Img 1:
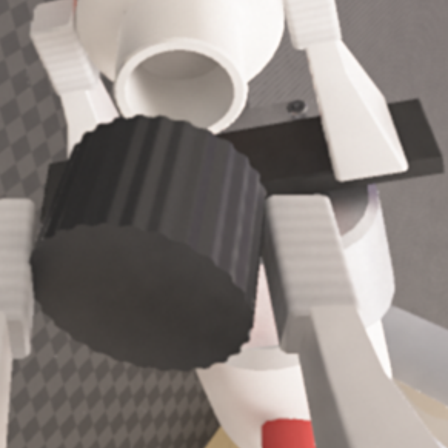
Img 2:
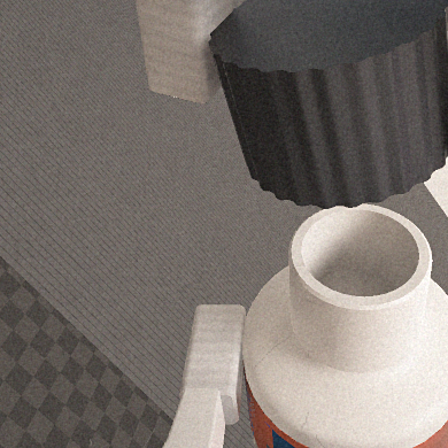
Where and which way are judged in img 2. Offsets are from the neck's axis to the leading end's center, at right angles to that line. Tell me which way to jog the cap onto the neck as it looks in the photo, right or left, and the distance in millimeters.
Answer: Right, 2.3 millimeters

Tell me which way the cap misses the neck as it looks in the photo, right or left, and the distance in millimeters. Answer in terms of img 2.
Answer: Left, 2.3 millimeters

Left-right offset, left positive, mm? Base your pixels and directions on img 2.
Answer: 2.3 mm

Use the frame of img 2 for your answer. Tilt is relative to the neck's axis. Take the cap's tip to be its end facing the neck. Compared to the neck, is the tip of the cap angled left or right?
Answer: Right.
